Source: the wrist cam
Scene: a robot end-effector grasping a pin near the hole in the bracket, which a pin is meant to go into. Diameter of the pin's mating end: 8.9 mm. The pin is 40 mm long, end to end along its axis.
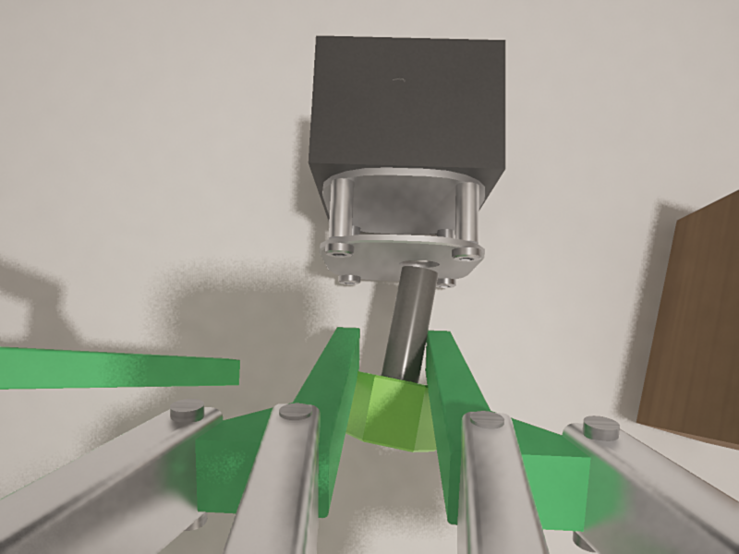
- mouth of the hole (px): (419, 264)
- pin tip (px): (420, 270)
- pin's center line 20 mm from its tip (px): (404, 353)
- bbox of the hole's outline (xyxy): [399, 260, 439, 267]
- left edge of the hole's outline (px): (399, 263)
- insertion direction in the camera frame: [0.04, -0.99, 0.16]
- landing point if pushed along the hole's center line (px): (420, 261)
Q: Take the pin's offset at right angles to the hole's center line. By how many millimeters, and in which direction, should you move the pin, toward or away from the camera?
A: 2.9 mm away from the camera
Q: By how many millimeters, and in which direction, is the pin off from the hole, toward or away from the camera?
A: 2.9 mm toward the camera
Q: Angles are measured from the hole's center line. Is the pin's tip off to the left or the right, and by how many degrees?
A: The right, 9°
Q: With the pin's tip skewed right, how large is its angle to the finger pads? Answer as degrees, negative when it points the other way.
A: 9
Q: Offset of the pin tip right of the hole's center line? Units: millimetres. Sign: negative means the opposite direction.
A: 0.2
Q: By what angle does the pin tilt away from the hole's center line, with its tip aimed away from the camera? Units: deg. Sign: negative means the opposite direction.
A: 1
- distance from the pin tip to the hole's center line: 2.9 mm
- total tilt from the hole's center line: 9°
